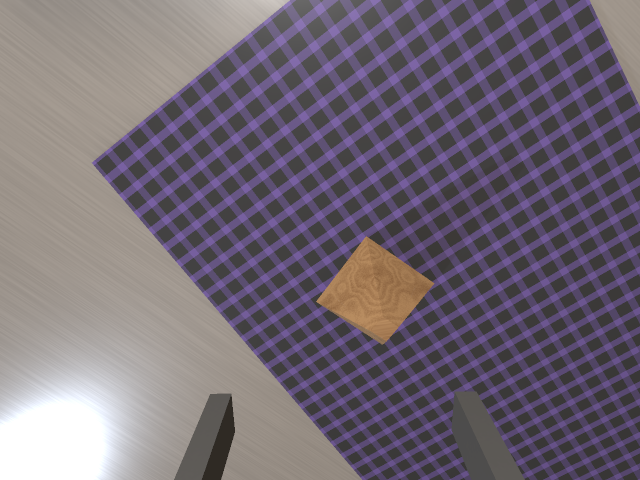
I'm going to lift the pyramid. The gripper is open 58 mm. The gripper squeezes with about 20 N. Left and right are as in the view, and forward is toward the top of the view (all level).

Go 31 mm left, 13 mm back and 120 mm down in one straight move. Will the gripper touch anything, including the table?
Yes.
